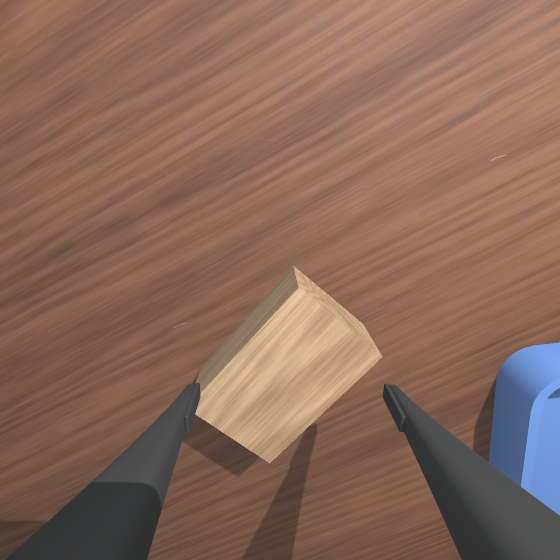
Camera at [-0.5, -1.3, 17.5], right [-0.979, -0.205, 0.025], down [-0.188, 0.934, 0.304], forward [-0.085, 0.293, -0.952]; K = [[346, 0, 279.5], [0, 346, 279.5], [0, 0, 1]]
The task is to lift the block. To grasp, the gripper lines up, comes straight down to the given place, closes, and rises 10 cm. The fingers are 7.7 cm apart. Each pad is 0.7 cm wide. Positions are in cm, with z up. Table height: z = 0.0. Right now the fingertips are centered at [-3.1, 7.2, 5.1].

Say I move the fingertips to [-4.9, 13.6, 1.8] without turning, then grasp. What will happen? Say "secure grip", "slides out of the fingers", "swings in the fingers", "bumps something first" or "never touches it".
never touches it

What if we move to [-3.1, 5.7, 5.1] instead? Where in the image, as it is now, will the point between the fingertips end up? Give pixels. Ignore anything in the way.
[299, 360]

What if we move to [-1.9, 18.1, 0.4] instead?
[232, 486]

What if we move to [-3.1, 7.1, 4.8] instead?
[292, 384]

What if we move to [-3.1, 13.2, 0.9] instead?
[267, 433]

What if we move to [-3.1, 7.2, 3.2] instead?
[290, 365]

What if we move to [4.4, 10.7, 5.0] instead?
[105, 429]

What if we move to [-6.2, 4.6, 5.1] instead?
[381, 349]

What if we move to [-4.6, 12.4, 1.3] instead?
[295, 431]
